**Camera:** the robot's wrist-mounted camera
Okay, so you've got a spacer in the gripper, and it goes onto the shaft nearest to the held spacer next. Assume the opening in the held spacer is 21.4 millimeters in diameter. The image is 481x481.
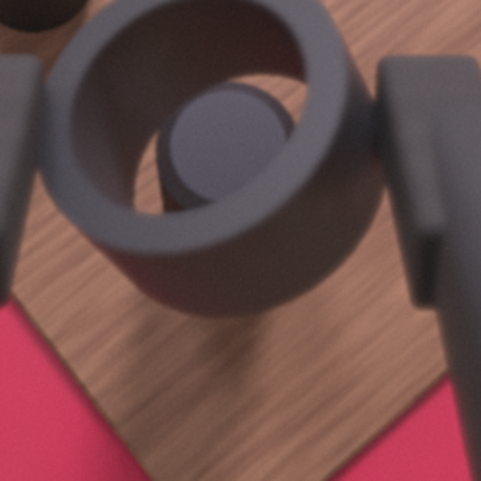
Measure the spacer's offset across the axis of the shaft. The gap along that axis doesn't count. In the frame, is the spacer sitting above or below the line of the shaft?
Below
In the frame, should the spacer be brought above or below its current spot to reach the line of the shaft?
Above
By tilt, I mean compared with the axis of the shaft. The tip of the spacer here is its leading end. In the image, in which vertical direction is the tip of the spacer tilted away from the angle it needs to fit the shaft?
Down
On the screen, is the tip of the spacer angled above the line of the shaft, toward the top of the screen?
No
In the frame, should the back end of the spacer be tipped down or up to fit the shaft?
down
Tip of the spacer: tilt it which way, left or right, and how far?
20° to the left
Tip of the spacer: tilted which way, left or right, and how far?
20° to the right
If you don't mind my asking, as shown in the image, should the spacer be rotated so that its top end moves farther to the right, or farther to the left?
Its top end should move 20° farther to the right.
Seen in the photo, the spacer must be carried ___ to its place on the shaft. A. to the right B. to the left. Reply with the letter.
B
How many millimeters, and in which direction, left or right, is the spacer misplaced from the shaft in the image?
0.7 mm, right
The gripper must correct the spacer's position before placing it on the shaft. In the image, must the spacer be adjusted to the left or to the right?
To the left
